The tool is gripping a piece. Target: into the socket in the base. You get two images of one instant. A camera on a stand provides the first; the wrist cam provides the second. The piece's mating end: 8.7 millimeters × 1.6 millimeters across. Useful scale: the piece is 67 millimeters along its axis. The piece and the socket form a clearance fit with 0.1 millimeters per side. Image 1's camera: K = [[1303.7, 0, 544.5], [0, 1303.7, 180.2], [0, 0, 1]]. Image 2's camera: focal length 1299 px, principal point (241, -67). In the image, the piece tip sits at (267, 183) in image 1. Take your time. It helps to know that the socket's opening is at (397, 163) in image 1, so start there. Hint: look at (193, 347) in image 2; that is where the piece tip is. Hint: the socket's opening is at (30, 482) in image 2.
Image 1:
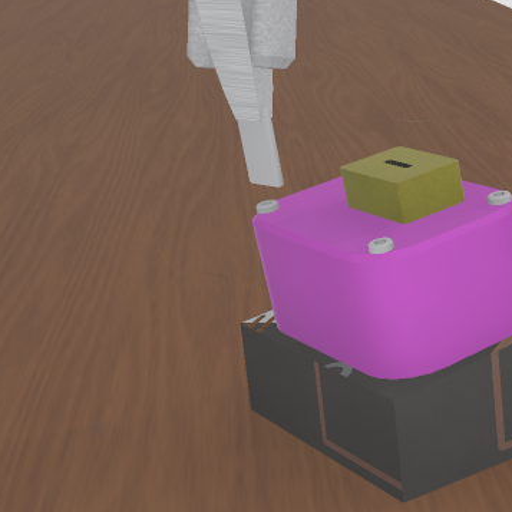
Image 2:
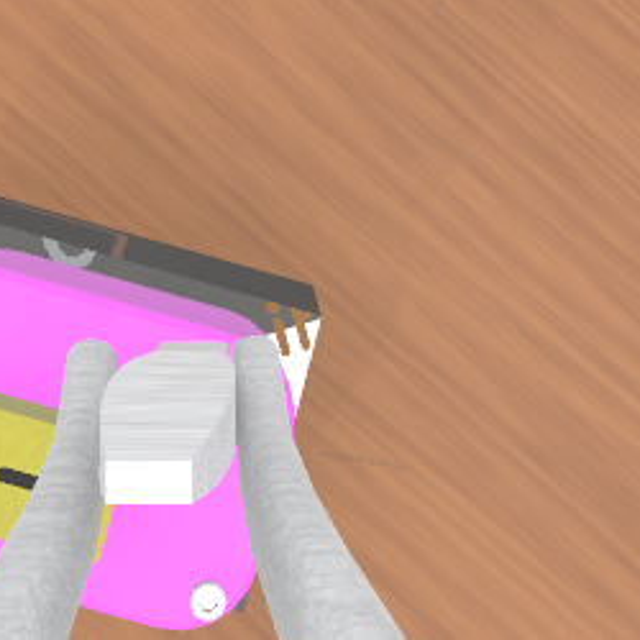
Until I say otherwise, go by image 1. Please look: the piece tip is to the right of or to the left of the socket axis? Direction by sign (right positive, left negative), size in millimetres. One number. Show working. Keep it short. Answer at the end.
Tip at (267, 183), socket at (397, 163)
Gap along the axis ≈ 0.4 mm
Pushed straight in, it lands at (267, 185)
Its miss has a component of 132.1 px left
Scale that way ≈ 5.1 px/mm
Offset = 132.1 / 5.1 = 25.9 mm
=> -25.9

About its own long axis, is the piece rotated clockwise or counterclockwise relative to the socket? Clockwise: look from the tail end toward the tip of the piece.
Counterclockwise

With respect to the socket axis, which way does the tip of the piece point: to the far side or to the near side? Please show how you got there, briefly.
Tip at (267, 183)
30 mm back along its center line: (237, 37)
If it were straight, that would be at (232, 36)
The difference has a component of 1.4 px to the near side
At about 0.87 px/mm, that's 1.4 / 0.87 = 1.6 mm
Its tail end leans asin(1.6 / 30) = 3° that way, so its tip points to the far side
=> Far side

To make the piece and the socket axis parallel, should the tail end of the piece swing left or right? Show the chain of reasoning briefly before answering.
Tip at (267, 183)
30 mm back along its center line: (237, 37)
If it were straight, that would be at (232, 36)
The difference has a component of 5.1 px right
At about 5.35 px/mm, that's 5.1 / 5.35 = 1.0 mm
Its tail end leans asin(1.0 / 30) = 2° that way, so its tip points left
=> Left

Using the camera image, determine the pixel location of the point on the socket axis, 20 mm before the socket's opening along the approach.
(378, 66)

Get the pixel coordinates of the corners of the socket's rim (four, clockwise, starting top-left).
(382, 162), (389, 159), (414, 165), (406, 168)

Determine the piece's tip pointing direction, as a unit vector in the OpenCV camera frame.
[0.11, 0.93, 0.35]

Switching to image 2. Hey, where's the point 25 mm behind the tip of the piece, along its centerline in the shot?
(181, 383)

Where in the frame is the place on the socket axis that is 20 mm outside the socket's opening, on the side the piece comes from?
(9, 531)

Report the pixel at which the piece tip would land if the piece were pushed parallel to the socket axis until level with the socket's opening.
(193, 346)

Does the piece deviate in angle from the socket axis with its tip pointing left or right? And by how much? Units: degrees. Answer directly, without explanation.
3° right
